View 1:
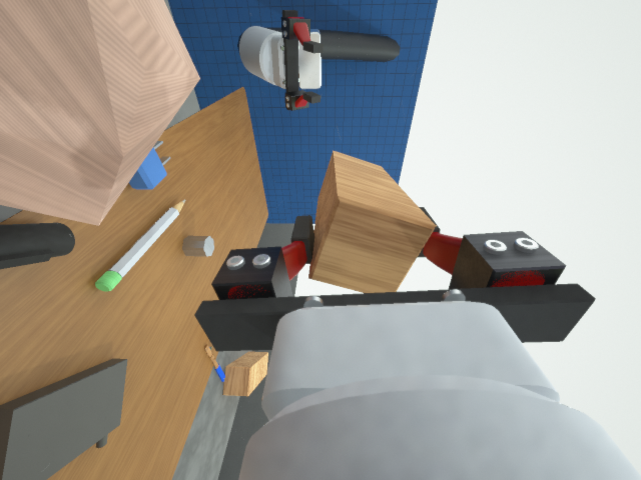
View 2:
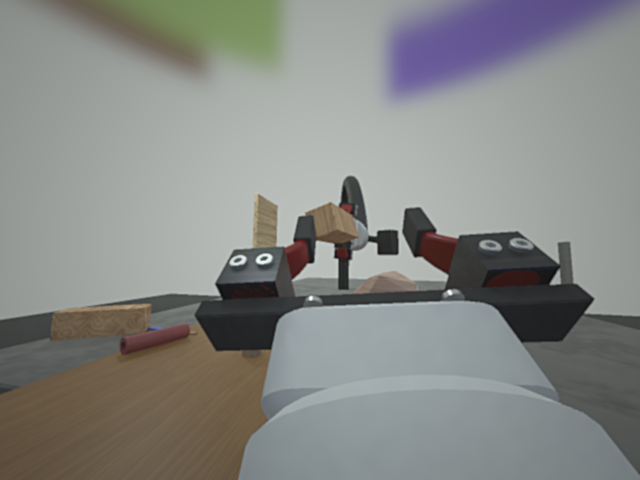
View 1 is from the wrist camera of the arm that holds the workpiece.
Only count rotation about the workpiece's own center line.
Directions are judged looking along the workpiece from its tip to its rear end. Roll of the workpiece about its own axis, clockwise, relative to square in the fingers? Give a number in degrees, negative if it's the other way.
-23

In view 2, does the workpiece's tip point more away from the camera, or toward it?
toward

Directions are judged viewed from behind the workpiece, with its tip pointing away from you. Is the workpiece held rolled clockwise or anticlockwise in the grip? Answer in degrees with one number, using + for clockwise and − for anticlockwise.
23
